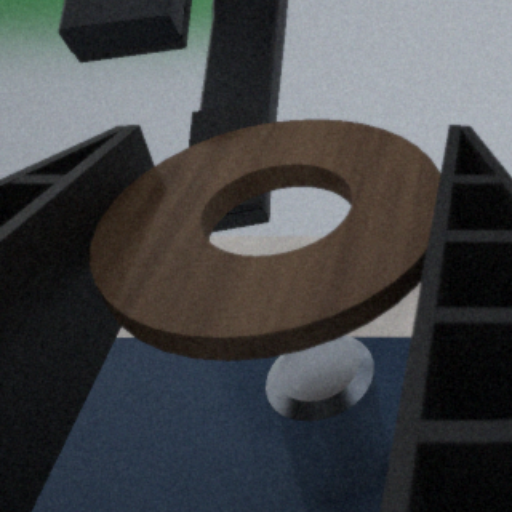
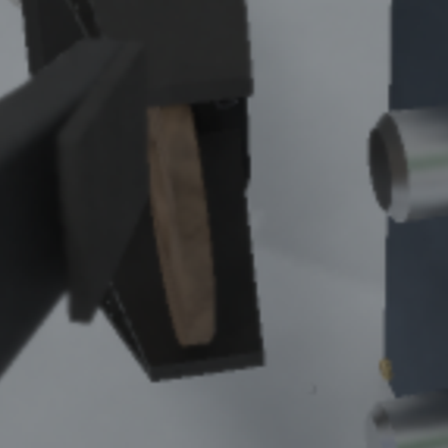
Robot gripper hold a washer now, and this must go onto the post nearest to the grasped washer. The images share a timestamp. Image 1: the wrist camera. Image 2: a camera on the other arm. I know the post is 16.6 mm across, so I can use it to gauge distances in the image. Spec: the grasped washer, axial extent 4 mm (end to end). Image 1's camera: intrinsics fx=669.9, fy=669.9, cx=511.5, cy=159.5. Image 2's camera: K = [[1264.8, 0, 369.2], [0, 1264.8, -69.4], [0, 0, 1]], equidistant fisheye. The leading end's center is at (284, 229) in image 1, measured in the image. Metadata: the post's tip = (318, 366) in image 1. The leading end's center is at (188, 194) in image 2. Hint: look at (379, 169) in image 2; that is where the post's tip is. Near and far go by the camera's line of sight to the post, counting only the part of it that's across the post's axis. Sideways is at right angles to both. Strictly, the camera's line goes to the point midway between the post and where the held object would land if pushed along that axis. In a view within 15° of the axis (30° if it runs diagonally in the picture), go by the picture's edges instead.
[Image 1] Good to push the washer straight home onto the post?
Yes. It's lined up and straight, so slide it straight on.
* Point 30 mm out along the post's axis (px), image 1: (282, 218)
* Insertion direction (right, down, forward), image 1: [-0.01, 0.82, 0.57]
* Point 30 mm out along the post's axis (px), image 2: (177, 197)
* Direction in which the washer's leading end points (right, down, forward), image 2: [0.96, -0.09, 0.26]
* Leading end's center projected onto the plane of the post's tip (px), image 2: (378, 168)
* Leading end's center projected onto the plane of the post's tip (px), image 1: (318, 368)
